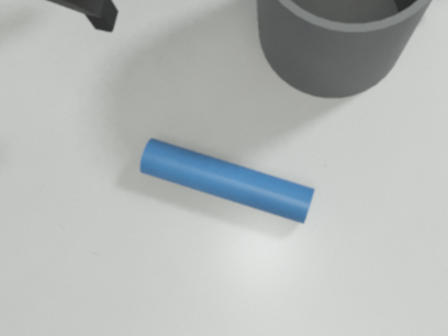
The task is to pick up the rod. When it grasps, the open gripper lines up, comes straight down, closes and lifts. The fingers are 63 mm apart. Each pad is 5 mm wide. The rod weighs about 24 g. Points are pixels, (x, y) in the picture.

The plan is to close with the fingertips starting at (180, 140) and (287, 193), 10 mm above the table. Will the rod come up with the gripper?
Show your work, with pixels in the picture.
Way in: a finger hits the rod at (285, 196).
Answer: No.
